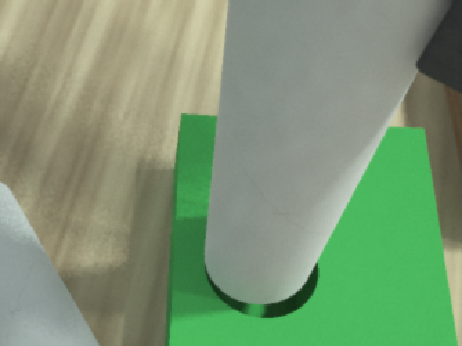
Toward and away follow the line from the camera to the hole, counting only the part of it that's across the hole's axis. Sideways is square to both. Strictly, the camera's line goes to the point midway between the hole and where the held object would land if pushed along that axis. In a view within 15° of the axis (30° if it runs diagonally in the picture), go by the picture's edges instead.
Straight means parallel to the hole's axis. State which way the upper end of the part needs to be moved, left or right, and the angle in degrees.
Right, 4 degrees
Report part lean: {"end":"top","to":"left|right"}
{"end":"top","to":"left"}
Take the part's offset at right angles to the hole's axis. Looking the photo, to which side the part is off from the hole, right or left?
Left
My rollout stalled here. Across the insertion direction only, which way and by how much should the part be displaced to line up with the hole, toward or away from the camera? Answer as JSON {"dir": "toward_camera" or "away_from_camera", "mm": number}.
{"dir": "toward_camera", "mm": 1}
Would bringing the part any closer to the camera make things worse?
No
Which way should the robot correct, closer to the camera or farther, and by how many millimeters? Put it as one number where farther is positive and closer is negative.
-1 mm
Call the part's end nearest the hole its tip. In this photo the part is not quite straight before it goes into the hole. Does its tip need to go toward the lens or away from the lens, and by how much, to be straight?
Toward the lens, 4°
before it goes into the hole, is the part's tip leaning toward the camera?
no
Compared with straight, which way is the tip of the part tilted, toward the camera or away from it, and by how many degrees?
Away from the camera, 4°
